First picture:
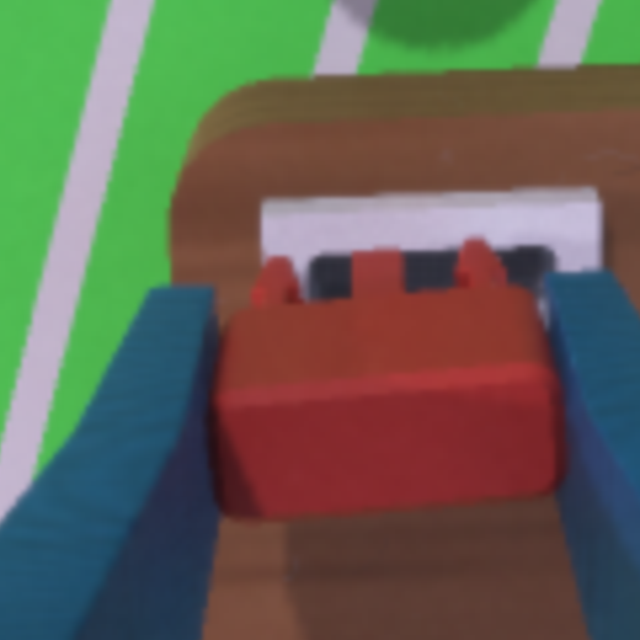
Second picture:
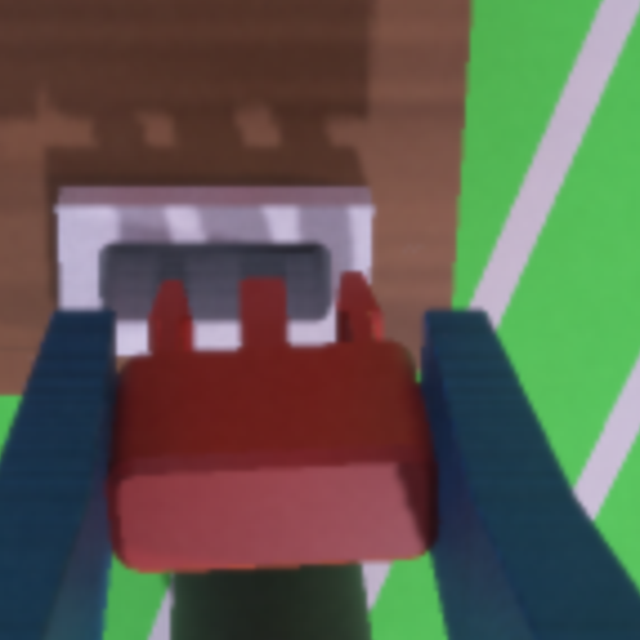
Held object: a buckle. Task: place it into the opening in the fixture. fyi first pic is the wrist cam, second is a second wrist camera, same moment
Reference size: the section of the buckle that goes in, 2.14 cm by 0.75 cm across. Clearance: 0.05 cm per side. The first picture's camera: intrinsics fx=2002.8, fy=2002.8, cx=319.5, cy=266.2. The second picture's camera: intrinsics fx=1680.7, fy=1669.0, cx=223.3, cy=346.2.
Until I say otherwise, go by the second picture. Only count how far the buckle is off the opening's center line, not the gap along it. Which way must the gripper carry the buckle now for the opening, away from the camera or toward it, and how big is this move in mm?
Toward the camera, 1.9 mm.
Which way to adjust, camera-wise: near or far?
Near.
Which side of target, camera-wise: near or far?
Far.
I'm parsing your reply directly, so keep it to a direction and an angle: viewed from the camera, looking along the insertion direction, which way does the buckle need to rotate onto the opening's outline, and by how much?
clockwise 3°
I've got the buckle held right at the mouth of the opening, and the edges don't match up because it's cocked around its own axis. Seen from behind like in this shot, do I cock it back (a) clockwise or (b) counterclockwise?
a
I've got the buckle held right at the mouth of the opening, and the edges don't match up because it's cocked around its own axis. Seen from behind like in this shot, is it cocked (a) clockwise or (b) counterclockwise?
b
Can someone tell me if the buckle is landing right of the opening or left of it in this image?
It's landing right of it.
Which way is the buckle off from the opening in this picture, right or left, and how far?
Right, 4.6 mm
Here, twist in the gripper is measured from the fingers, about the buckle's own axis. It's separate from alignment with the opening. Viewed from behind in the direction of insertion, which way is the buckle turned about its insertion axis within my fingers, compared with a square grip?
Anticlockwise
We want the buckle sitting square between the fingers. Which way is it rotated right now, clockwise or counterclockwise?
Right now it's rotated counterclockwise, by 3°.
